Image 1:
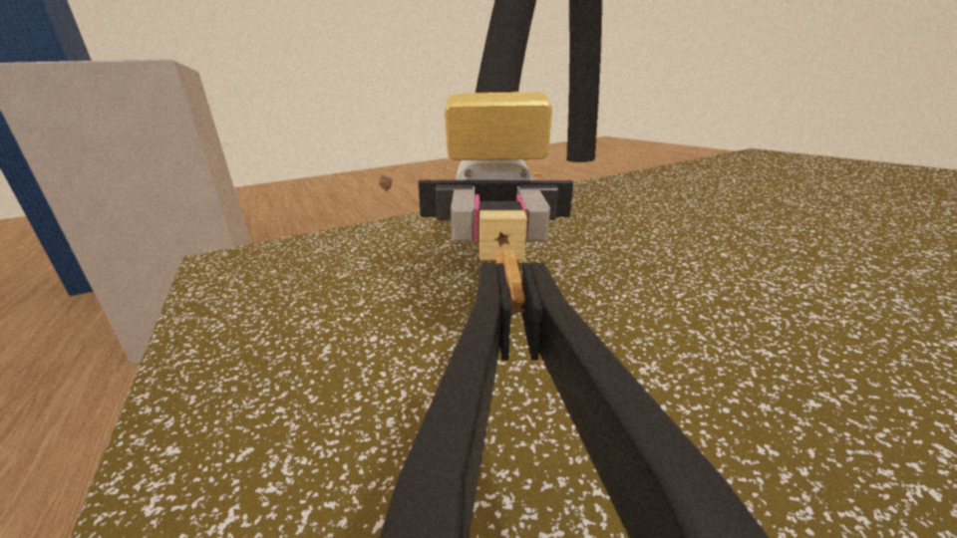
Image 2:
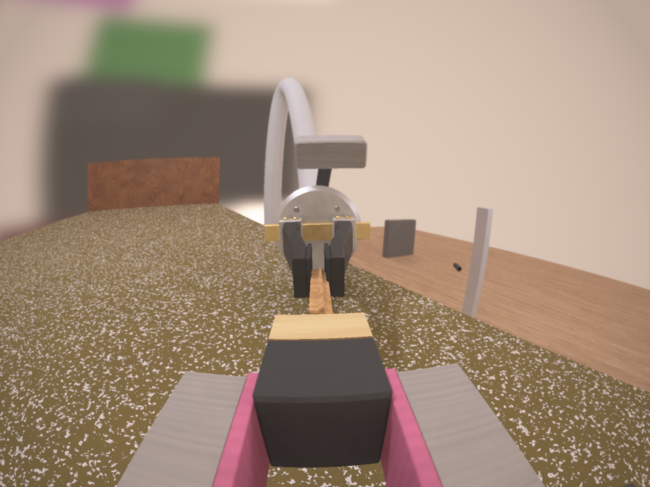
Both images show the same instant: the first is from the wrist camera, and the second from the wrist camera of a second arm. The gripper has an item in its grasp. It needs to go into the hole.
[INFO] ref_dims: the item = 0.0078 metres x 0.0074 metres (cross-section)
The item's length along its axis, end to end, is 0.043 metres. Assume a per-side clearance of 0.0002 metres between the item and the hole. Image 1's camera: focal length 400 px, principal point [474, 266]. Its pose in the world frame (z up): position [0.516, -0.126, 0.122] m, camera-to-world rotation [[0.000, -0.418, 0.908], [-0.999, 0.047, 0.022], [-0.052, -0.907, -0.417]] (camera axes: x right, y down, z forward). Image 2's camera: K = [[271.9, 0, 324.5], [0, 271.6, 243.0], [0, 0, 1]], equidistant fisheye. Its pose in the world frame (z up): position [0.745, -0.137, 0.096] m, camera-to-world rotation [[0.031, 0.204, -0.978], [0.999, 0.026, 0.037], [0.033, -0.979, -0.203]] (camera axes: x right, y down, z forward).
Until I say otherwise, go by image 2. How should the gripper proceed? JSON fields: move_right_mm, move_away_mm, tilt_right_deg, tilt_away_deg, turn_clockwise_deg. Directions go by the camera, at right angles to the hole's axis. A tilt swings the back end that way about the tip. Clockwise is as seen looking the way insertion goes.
{"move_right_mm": 0.0, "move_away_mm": 0.0, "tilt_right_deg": 0, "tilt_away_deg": 0, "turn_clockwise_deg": 0}
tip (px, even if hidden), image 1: [505, 254]
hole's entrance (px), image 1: [502, 239]
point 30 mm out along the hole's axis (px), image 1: [507, 267]
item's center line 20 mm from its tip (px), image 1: [509, 275]
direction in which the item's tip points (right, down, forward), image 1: [0.00, -0.42, 0.91]
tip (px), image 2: [319, 317]
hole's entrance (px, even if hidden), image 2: [320, 349]
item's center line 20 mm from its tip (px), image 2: [319, 293]
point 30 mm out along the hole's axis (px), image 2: [319, 301]
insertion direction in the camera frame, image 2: [0.03, 0.20, -0.98]
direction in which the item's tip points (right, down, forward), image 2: [0.03, 0.21, -0.98]
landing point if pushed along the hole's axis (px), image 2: [320, 349]
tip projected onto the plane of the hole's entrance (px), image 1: [502, 239]
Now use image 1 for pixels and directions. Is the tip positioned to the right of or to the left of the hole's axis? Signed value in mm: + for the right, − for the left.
0.0
